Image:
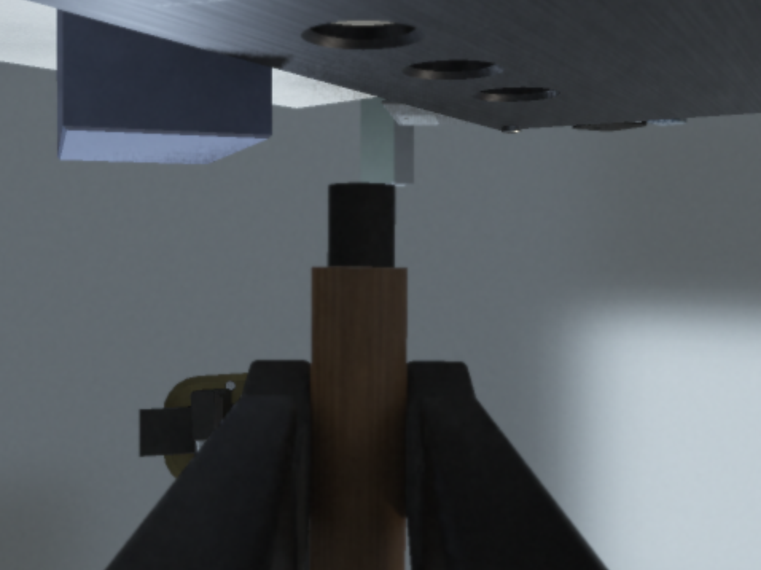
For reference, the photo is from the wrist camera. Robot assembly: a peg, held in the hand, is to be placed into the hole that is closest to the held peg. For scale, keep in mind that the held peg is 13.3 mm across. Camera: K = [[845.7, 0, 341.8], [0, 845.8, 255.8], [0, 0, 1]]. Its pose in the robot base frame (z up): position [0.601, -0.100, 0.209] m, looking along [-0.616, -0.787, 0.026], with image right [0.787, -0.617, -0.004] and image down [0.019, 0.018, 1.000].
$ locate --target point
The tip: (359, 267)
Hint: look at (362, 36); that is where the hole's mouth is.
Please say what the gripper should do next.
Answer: It's lined up and straight, so slide it straight in.
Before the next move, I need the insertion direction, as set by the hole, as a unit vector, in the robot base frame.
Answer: [0.00, 0.00, -1.00]
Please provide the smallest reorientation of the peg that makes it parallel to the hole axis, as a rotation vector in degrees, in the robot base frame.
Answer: [1, -1, 0]
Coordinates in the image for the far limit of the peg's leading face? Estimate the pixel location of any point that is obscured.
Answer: (359, 266)
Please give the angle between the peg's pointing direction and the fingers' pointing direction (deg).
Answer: 72°
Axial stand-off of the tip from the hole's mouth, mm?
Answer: 31.8 mm
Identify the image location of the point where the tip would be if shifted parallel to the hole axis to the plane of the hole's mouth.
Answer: (360, 36)
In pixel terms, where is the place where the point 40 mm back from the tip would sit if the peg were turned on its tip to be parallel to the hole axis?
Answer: (358, 553)
